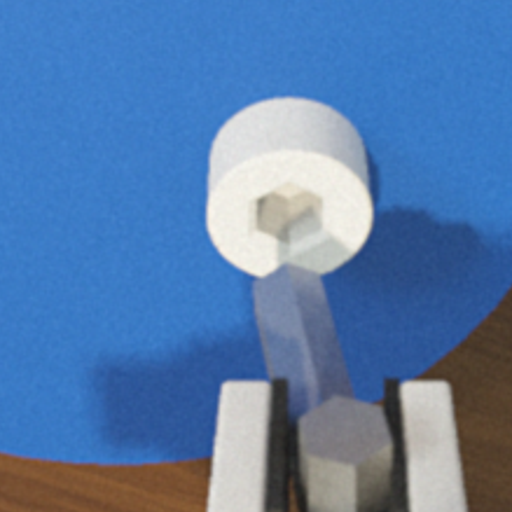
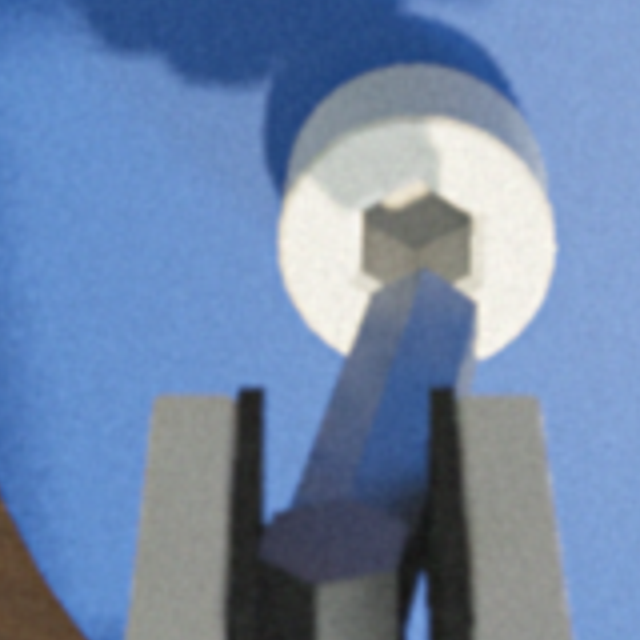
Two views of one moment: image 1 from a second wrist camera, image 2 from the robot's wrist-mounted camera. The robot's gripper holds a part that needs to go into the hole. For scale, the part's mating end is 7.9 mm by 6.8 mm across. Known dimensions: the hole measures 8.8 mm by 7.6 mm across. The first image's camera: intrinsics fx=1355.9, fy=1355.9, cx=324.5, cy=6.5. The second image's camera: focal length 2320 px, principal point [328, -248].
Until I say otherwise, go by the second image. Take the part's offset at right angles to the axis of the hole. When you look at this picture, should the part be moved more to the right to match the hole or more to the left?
left
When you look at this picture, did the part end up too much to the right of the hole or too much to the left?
right
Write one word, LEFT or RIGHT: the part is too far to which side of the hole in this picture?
RIGHT
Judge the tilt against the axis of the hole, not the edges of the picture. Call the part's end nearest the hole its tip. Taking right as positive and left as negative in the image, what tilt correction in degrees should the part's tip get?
-8.3°
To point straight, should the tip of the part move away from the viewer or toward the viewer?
away
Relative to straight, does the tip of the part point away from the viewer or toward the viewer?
toward
